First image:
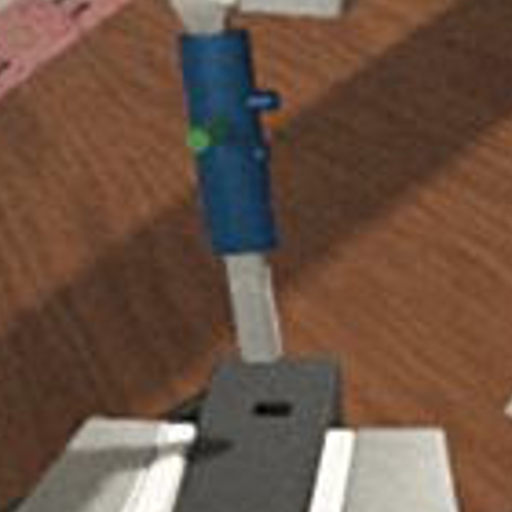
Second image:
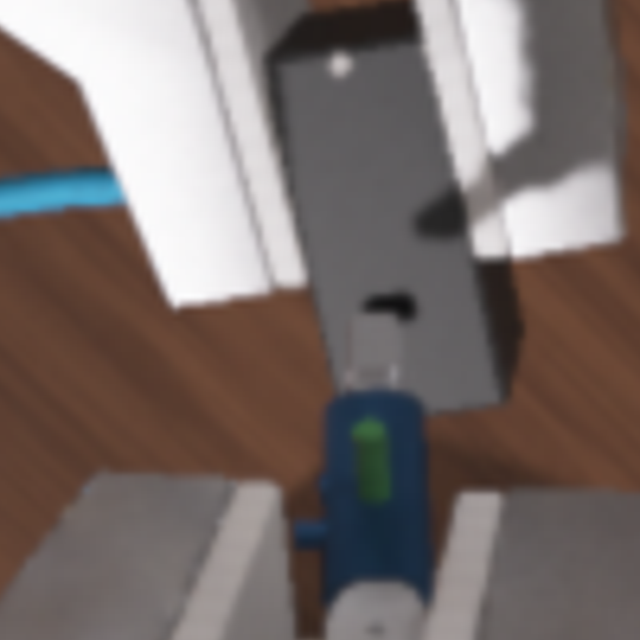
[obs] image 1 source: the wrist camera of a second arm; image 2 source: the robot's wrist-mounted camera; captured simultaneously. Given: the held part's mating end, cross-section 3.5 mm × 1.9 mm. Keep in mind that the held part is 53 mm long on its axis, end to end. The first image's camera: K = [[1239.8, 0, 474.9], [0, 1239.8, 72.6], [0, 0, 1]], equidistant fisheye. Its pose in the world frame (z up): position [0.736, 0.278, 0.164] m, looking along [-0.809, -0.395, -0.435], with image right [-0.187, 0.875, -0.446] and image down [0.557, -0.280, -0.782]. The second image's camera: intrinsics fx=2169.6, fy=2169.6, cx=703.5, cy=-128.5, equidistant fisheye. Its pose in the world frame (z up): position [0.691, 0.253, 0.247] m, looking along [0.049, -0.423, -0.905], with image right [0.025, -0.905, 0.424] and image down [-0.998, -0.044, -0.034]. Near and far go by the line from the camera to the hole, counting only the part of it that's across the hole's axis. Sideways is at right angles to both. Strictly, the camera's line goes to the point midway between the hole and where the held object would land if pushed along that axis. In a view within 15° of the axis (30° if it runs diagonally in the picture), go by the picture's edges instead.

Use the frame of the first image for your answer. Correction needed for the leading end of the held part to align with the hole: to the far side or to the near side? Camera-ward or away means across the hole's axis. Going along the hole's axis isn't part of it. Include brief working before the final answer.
The first image: leading end at (262, 357), hole at (271, 408)
The second image: leading end at (372, 324), hole at (390, 308)
Let g be the gap along the axis, d the offset away from the first image's camera, and s the offset to the right in the first image
s ≈ -0.3 mm
In the first image it looks 4.6 mm out along the axis: 0.79 g + 0.62 d = 4.6
In the second image it looks -0.7 mm across the axis (right is positive): 0.7 d - 0.71 s = -0.7
Solving: g = 6.8 mm, d = -1.3 mm
Answer: far side
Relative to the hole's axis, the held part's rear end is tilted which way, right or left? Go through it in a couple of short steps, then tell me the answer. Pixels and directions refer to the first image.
Leading end at (262, 357)
30 mm back along its center line: (211, 26)
If it were straight, that would be at (232, 45)
The difference has a component of 20.4 px left
At about 12.23 px/mm, that's 20.4 / 12.23 = 1.7 mm
Its rear end leans asin(1.7 / 30) = 3° that way, so its leading end points right
Answer: left
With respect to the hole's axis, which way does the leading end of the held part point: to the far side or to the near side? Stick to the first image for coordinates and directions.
near side
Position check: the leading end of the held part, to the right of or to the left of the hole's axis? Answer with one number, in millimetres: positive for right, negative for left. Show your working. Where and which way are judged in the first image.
Leading end at (262, 357), hole at (271, 408)
Gap along the axis ≈ 6.9 mm
Pushed straight in, it lands at (269, 417)
Its miss has a component of 3.1 px left
Scale that way ≈ 10.72 px/mm
Offset = 3.1 / 10.72 = 0.3 mm
Answer: -0.3
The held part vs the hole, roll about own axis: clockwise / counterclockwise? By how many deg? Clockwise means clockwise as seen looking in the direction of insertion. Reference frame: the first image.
Hard to tell from this view: probably between 17 deg clockwise and 14 deg counterclockwise. A closer look or another angle would help.
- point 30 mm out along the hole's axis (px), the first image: (242, 118)
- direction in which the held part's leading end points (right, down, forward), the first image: [0.11, 0.98, 0.17]
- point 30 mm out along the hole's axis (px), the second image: (319, 480)
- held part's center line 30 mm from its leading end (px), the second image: (379, 604)
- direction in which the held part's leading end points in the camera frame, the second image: [-0.14, -0.35, 0.93]
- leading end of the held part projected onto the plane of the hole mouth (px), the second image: (386, 291)
